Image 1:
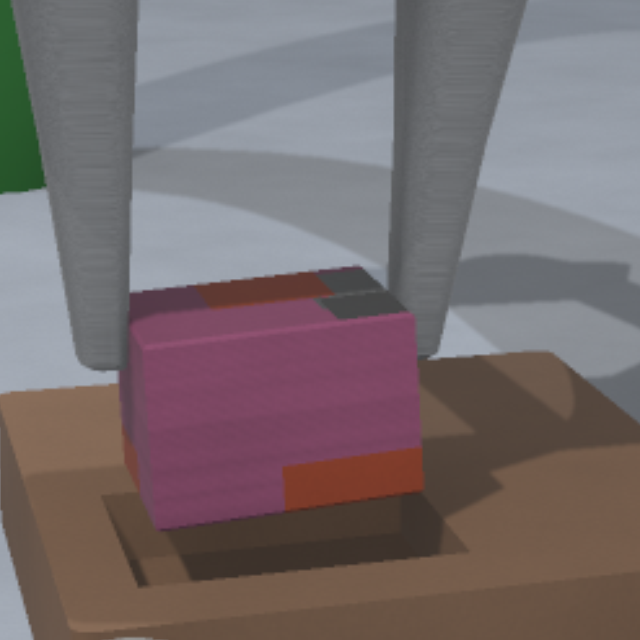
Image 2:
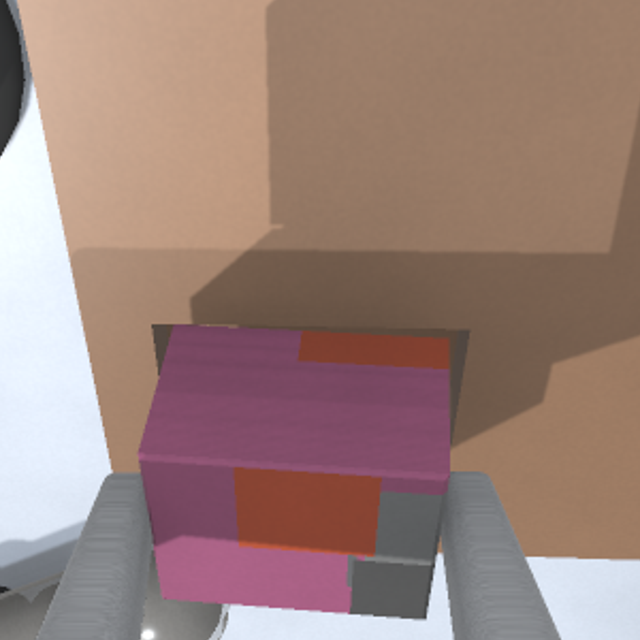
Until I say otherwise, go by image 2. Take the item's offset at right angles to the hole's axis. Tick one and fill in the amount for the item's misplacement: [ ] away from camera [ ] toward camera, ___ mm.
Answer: Toward camera, 6.3 mm
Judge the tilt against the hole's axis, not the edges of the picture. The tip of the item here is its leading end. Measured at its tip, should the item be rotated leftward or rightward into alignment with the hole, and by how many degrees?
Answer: Leftward, 3°
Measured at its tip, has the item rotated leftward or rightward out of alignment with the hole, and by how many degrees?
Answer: Rightward, 3°
